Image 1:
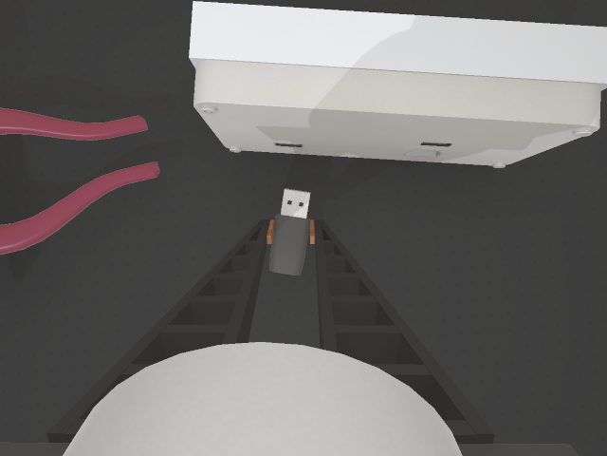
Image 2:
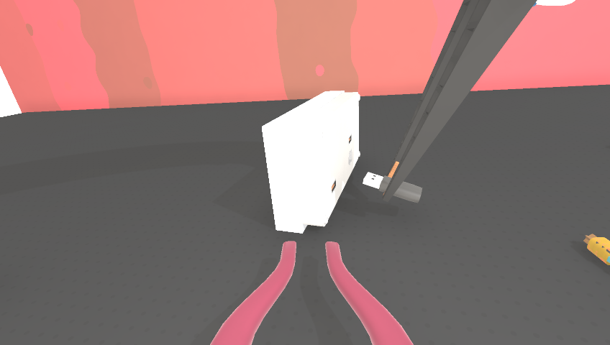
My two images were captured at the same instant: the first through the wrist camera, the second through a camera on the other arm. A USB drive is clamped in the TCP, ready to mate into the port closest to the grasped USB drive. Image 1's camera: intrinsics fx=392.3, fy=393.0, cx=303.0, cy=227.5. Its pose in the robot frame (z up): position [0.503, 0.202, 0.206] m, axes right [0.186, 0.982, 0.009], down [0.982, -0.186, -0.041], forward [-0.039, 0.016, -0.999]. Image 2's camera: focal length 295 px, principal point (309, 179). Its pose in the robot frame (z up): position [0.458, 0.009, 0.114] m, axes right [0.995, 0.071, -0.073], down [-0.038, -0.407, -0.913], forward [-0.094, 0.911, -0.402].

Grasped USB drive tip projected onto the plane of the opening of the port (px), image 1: (300, 142)
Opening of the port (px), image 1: (288, 145)
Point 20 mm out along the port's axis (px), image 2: (361, 188)

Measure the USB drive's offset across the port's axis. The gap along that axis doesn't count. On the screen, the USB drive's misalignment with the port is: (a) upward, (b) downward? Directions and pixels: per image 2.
(a) upward

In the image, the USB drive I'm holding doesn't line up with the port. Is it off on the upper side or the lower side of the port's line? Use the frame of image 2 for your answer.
upper
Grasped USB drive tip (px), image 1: (297, 190)
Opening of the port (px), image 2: (333, 186)
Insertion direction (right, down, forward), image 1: [0.06, -1.00, 0.04]

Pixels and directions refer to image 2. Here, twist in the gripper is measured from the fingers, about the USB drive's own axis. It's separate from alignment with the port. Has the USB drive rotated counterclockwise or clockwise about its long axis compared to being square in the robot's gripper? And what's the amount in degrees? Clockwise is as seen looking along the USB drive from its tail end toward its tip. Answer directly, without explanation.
Counterclockwise, 2°
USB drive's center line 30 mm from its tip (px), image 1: (287, 253)

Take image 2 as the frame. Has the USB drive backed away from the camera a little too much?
Yes

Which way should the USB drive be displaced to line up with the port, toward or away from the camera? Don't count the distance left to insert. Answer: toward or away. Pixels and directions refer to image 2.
toward
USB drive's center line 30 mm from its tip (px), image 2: (406, 191)
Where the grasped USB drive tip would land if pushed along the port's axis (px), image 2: (335, 175)
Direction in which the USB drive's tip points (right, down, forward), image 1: [0.16, -0.97, -0.19]
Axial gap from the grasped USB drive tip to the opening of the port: 22.2 mm
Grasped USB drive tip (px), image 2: (365, 177)
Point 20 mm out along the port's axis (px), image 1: (286, 187)
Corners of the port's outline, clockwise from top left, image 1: (275, 142), (302, 144), (302, 147), (275, 145)

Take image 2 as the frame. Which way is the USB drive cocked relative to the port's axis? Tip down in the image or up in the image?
Up

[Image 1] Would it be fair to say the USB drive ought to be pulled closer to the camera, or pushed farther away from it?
pushed
